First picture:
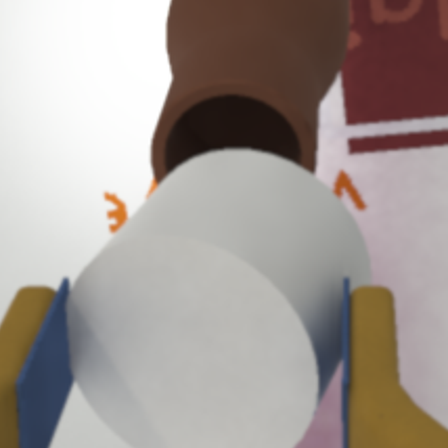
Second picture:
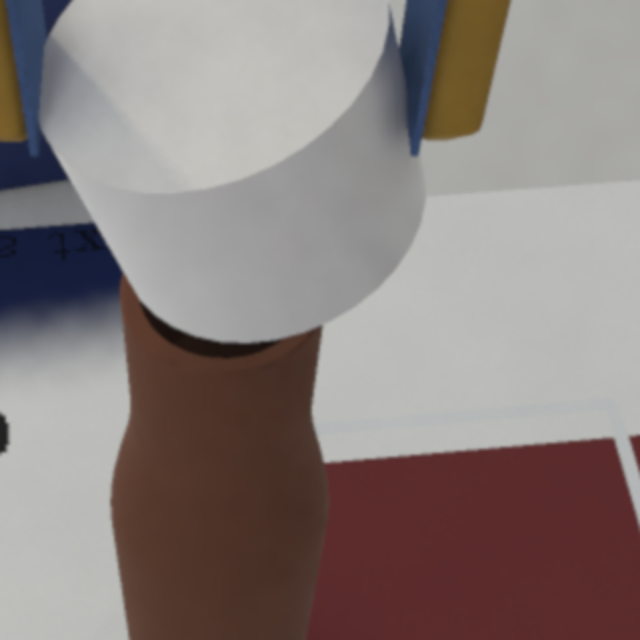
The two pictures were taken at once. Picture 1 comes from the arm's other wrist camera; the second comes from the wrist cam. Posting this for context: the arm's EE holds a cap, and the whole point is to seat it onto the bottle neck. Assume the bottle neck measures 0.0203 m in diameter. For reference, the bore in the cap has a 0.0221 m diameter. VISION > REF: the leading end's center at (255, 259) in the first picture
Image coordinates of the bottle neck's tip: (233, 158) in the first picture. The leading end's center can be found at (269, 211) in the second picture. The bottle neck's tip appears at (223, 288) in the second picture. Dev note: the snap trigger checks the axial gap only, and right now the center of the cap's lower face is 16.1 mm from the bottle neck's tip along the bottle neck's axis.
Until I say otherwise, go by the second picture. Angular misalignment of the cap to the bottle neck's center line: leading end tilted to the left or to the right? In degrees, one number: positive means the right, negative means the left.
16.5

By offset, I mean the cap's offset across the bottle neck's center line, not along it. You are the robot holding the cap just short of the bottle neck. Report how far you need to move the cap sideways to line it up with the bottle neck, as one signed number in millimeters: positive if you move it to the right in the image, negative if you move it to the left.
-4 mm

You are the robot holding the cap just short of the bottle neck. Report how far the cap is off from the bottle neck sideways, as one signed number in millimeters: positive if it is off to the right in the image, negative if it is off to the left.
+4 mm

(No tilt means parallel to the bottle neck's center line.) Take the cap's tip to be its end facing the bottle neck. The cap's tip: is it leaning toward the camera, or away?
away

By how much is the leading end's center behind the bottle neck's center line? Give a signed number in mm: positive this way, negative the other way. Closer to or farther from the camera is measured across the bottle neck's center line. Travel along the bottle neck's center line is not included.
-4
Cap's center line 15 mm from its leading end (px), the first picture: (203, 335)
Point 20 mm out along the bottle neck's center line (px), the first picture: (217, 241)
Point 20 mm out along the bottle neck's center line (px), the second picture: (225, 140)
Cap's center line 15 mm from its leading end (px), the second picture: (220, 85)
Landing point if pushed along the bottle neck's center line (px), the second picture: (262, 324)
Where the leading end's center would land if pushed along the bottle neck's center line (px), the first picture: (264, 191)

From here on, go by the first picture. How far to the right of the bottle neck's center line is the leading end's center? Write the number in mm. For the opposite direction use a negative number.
4

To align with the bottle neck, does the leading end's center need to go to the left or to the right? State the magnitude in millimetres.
Left, 4 mm
